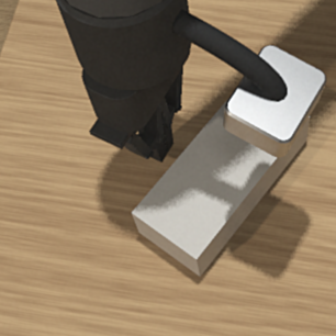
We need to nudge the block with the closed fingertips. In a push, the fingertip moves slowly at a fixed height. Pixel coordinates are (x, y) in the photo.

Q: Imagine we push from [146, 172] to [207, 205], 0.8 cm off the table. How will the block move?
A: It slides, and turns counterclockwise by about 25° (seen from above).
